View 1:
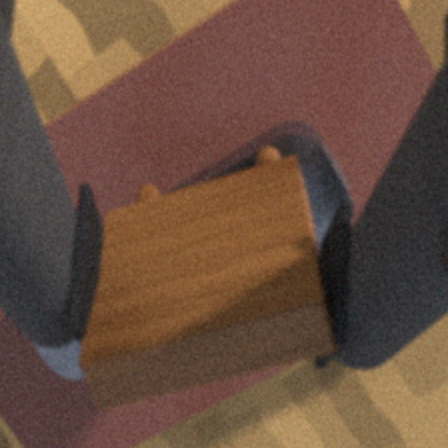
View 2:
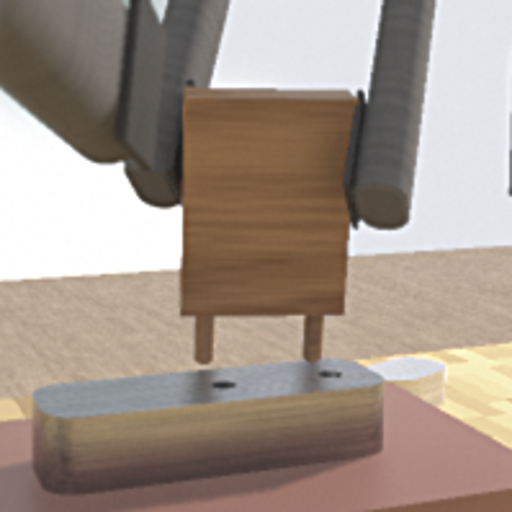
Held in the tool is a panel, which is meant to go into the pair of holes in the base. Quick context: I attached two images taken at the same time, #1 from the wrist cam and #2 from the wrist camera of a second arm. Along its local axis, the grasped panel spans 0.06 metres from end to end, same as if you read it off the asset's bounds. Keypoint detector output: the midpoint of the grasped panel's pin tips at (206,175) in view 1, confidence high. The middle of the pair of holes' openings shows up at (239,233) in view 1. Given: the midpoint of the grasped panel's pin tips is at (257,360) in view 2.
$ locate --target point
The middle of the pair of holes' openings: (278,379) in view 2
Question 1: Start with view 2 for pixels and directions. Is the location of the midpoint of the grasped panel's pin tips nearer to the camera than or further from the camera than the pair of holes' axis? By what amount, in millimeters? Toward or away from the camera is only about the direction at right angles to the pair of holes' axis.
further, 12.6 mm
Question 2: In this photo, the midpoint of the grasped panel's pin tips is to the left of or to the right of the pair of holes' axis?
left
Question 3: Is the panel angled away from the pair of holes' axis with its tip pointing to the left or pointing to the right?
left
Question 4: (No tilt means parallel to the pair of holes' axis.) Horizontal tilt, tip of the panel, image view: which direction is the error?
Left
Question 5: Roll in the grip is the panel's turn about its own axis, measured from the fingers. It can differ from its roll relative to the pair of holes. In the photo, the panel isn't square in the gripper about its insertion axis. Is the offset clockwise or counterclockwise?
Counterclockwise
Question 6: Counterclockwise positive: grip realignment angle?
-21°
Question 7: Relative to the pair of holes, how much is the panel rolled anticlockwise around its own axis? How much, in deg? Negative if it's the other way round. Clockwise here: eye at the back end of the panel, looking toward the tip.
-14
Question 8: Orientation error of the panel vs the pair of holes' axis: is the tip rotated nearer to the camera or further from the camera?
further
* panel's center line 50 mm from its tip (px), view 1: (206,318)
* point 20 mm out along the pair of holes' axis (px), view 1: (234,265)
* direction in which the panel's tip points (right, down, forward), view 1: [0.06, -0.55, 0.83]
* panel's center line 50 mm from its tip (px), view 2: (268,141)
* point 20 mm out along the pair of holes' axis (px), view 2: (279,284)
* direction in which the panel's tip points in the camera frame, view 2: [-0.04, 0.96, 0.27]
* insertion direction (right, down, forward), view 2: [-0.01, 1.00, 0.06]
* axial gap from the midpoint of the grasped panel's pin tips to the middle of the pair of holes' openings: 0.7 mm
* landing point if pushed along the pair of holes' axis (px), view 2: (257,363)
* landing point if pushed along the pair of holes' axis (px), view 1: (206,174)
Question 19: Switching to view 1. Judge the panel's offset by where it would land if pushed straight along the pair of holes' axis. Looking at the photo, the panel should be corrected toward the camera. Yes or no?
No
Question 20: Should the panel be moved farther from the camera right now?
Yes
